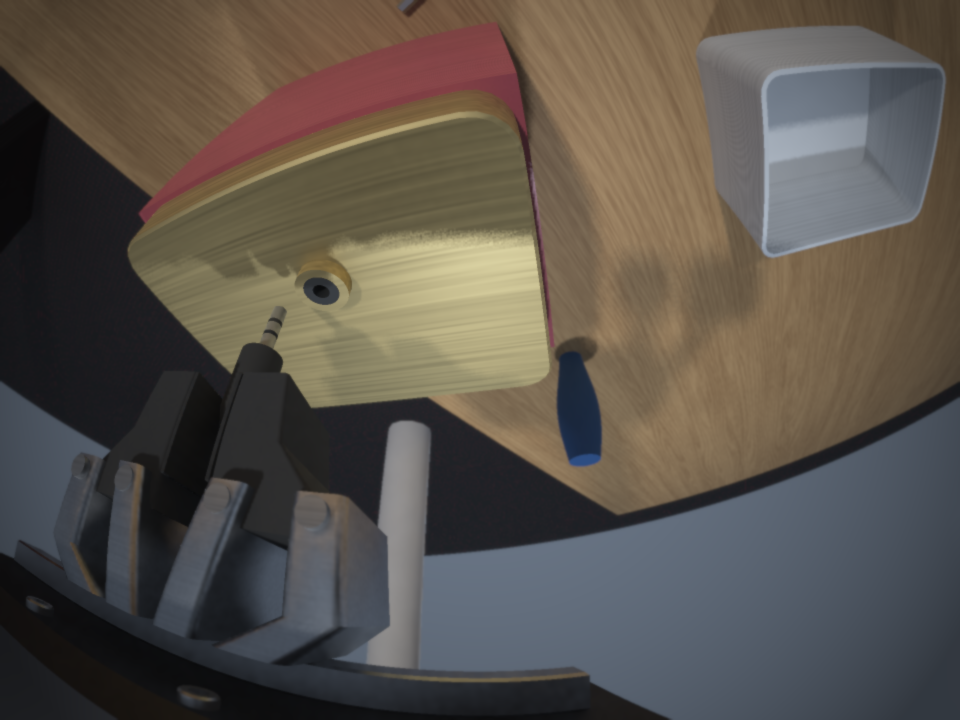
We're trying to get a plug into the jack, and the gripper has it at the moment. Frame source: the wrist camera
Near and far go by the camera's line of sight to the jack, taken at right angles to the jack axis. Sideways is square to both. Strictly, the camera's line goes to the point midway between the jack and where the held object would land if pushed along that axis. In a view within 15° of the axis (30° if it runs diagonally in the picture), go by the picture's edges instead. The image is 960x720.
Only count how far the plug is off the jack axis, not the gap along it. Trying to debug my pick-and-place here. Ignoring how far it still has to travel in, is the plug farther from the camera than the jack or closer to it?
Farther
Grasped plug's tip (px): [280, 309]
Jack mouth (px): [321, 291]
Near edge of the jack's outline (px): [323, 285]
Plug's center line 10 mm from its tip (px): [267, 342]
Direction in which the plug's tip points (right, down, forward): [0.00, -0.80, 0.60]
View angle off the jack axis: 47.6°
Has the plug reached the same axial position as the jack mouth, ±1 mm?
No
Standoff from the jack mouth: 5 mm
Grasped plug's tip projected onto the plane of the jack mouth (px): [287, 294]
